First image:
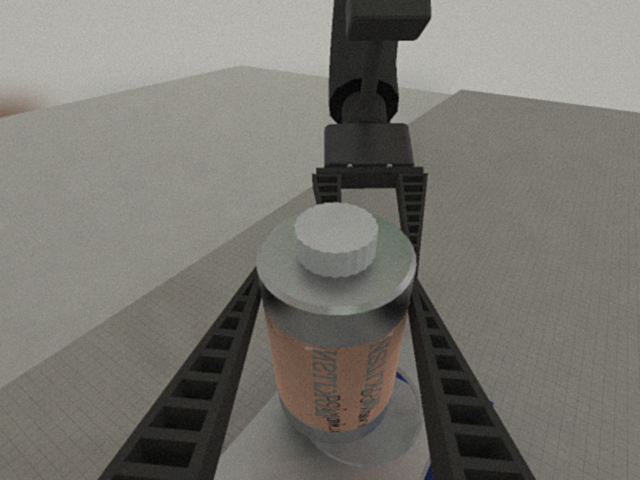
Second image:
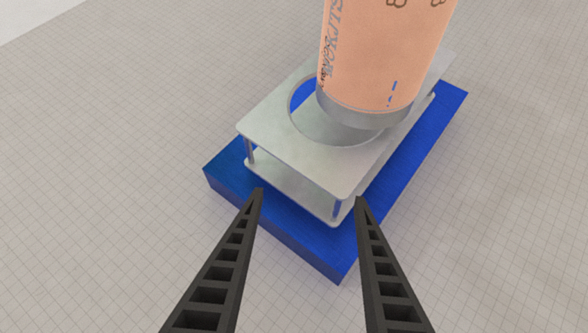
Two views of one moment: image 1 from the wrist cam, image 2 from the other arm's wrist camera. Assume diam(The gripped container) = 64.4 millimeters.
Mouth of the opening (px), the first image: (359, 401)
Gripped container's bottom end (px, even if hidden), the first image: (334, 387)
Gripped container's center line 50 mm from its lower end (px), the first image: (335, 334)
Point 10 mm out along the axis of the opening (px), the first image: (360, 391)
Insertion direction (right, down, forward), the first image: [0.00, 0.83, 0.56]
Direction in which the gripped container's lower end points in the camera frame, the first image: [0.02, 0.77, 0.63]
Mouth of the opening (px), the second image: (338, 105)
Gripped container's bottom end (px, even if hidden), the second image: (362, 96)
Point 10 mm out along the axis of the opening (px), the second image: (340, 95)
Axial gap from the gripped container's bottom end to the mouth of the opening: 11.5 mm
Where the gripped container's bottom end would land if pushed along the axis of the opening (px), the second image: (359, 108)
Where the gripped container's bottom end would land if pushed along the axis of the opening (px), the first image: (334, 399)
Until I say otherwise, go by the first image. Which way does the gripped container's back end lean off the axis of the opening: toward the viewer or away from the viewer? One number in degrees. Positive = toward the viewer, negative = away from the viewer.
5
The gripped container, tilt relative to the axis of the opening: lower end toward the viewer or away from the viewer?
Away
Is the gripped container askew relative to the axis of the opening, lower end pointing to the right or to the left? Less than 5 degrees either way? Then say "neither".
neither
